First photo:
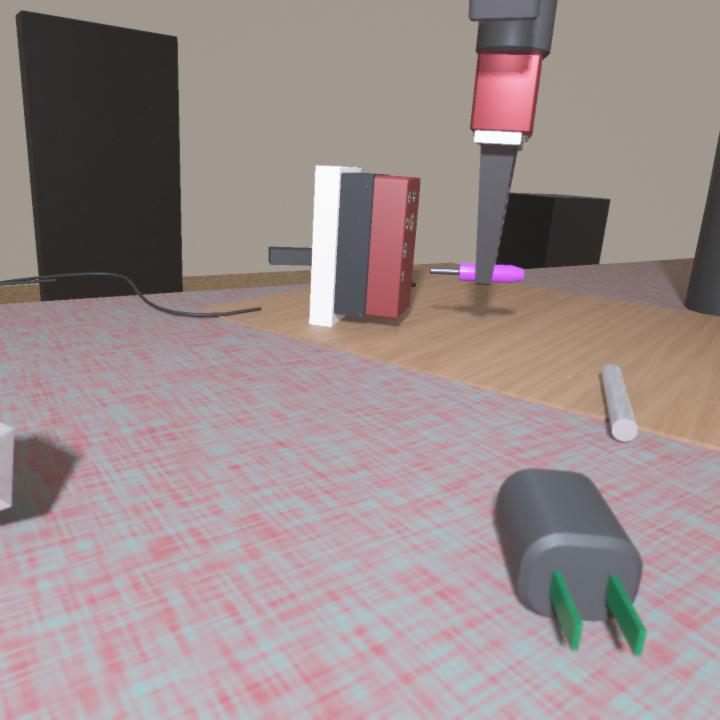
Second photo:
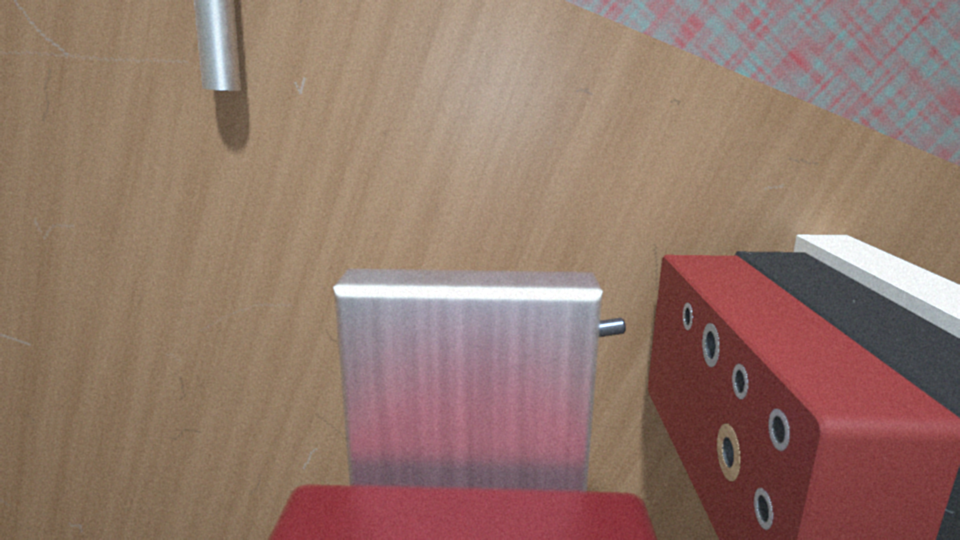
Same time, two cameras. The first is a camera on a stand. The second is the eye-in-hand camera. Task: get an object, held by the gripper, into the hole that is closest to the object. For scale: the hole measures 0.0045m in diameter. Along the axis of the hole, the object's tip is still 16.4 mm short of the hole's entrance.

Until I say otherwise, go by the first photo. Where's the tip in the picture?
(429, 270)
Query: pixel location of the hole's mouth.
(402, 276)
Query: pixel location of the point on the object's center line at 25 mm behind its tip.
(470, 272)
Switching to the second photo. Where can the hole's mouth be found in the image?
(687, 316)
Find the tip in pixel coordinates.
(624, 325)
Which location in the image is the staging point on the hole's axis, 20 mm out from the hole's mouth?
(605, 315)
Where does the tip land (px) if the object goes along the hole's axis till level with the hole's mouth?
(694, 326)
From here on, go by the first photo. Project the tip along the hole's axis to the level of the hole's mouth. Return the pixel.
(403, 267)
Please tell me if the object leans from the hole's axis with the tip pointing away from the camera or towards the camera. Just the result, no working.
Towards
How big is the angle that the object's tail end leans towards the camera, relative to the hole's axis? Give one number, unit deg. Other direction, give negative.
-9
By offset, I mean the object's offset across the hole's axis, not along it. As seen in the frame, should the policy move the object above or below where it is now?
Below
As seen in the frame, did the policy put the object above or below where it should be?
Above
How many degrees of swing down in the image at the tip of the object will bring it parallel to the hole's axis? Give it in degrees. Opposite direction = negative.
-3
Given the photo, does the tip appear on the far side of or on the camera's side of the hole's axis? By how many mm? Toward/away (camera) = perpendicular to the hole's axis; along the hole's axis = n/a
0.5 mm to the camera's side
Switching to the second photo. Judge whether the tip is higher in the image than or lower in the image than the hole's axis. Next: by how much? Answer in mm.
2.4 mm lower
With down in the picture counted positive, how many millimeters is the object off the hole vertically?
2.4 mm
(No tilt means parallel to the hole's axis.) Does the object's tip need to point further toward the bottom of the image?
Yes
